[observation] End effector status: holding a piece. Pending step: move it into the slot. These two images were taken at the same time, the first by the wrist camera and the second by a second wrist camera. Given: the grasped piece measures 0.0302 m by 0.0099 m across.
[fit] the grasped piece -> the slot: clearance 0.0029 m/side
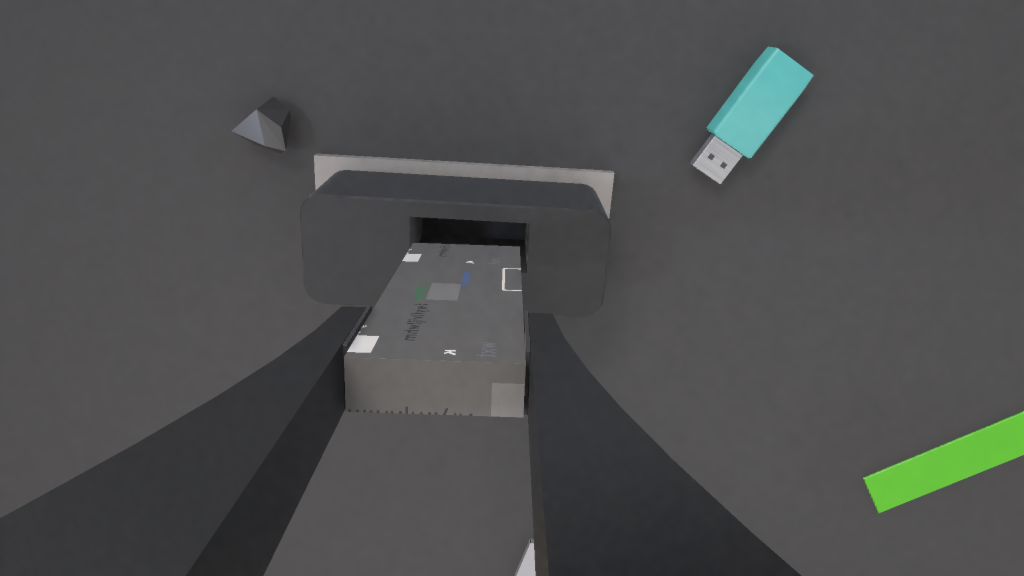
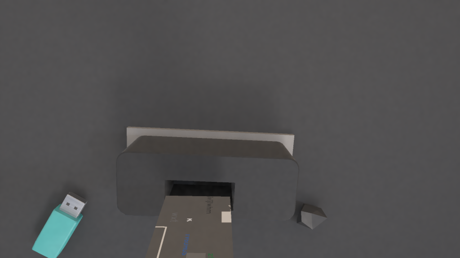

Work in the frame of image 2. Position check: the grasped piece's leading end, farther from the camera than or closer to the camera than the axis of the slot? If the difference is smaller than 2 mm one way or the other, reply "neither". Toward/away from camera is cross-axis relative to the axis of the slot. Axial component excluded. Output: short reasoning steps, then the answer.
Image 2: tip at (198, 205), slot at (199, 195)
Image 1: tip at (466, 261), slot at (469, 245)
Let g be the gap along the axis, d the offset away from image 2's camera, and s the offset to the right in image 2
s ≈ 0.0 mm
In image 2 it looks 4.6 mm out along the axis: 0.41 g + 0.91 d = 4.6
In image 1 it looks 4.7 mm out along the axis: 0.31 g - 0.95 d + 0.03 s = 4.7
Solving: g = 12.9 mm, d = -0.7 mm
Answer: neither
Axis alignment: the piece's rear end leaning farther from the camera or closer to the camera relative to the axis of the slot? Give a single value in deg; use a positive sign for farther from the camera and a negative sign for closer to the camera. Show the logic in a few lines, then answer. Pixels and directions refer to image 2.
If it were straight, the piece would be seen about 26° from end-on
It's seen about 31° from end-on
Its rear end leans 31 - 26 = 5° farther from the camera, so its tip points closer to the camera
Answer: 5
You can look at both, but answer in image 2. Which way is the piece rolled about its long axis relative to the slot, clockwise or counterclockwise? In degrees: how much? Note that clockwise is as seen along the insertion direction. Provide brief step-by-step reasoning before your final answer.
Across its tip, its midline runs from (166, 204) to (229, 205)
Matched to the slot, that would run from (166, 204) to (229, 206)
So it's rolled about 1° counterclockwise
Answer: counterclockwise, 1°
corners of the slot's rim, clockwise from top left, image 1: (409, 216), (530, 223), (526, 272), (409, 266)
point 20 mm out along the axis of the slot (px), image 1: (464, 267)
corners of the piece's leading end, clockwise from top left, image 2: (165, 195), (229, 196), (229, 214), (166, 214)
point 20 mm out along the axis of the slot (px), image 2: (196, 213)
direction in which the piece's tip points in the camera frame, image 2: [-0.03, -0.30, 0.96]
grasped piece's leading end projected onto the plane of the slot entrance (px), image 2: (199, 194)
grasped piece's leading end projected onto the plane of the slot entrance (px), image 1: (468, 247)
